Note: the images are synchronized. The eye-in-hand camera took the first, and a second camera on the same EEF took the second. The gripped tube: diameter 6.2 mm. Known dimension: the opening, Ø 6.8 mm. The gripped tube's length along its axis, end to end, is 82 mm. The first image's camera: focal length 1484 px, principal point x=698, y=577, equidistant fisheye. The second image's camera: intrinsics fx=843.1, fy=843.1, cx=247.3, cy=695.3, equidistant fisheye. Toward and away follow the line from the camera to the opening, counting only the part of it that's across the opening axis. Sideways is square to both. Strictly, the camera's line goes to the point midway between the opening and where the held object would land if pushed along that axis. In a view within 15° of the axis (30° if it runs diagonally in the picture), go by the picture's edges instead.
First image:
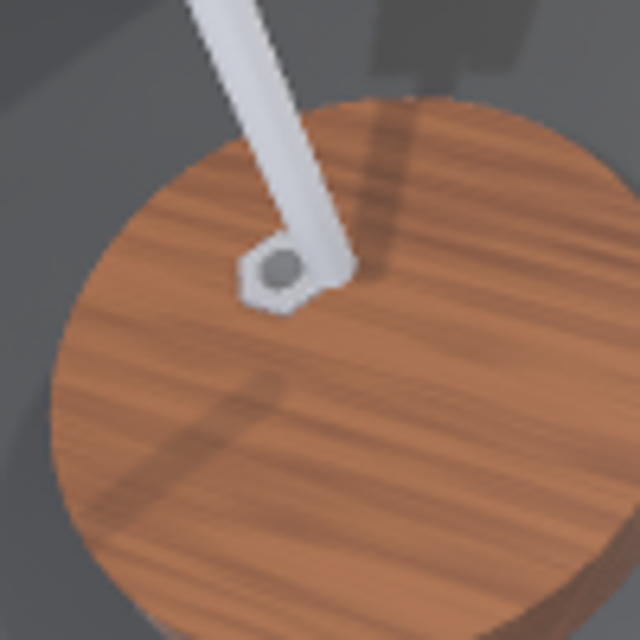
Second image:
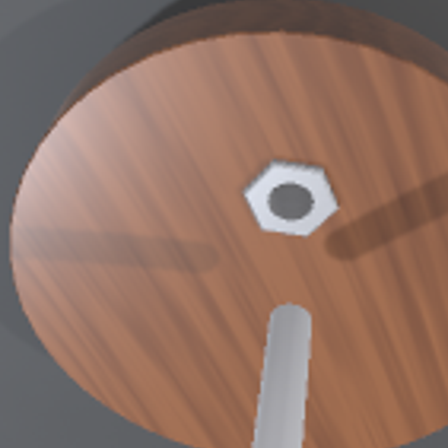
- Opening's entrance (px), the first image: x=281, y=269
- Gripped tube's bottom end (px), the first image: x=332, y=268
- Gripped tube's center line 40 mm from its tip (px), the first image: x=245, y=60
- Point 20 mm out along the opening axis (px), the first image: x=244, y=183
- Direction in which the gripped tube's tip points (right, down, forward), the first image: [0.03, 0.38, 0.92]
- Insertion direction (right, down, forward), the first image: [0.00, 0.37, 0.93]
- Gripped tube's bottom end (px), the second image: x=290, y=320
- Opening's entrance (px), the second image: x=290, y=201
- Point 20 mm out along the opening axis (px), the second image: x=283, y=277
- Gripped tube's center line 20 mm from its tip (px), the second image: x=281, y=409
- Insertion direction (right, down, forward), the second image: [0.08, -0.90, 0.43]
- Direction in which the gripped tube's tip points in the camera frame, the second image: [0.10, -0.88, 0.46]
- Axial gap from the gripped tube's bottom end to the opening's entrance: 12 mm
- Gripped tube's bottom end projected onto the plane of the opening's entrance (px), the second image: x=294, y=274
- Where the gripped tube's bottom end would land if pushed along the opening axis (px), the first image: x=351, y=318
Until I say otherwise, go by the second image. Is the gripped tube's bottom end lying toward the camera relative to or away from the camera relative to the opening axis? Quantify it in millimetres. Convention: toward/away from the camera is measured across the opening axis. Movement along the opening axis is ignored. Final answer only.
Away, 14 mm
